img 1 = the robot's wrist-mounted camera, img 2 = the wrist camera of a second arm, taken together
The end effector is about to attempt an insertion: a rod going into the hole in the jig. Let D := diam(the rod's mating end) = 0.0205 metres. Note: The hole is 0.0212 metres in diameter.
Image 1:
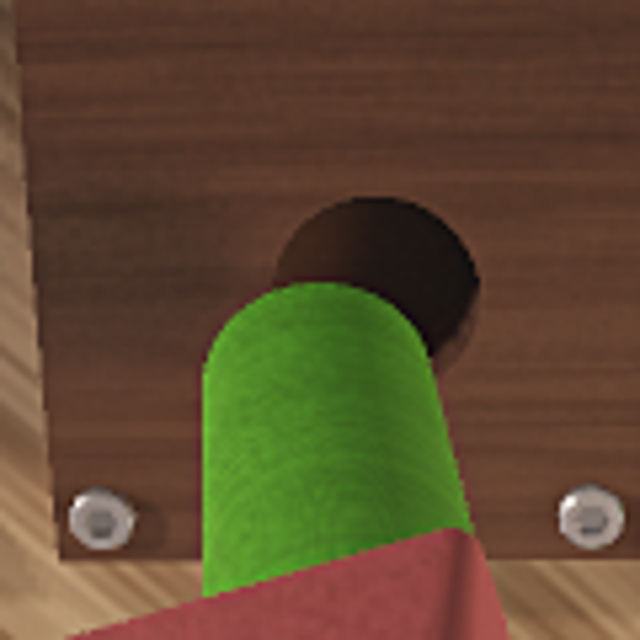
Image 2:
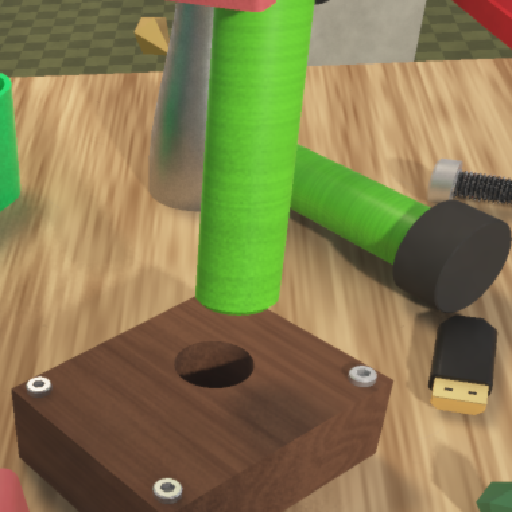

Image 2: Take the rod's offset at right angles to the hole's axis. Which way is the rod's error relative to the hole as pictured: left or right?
Right
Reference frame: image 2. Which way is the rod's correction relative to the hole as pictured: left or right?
Left
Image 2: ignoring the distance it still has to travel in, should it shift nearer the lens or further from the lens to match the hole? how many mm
further from the lens, 2.1 mm
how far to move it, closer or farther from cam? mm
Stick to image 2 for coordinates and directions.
farther, 2.1 mm
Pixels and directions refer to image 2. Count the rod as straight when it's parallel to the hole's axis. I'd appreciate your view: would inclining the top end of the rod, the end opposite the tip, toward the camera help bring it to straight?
Yes
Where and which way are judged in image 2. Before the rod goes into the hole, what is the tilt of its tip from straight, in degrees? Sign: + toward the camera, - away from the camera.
+10°
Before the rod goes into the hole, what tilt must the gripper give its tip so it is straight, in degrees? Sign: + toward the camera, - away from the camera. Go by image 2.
-10°
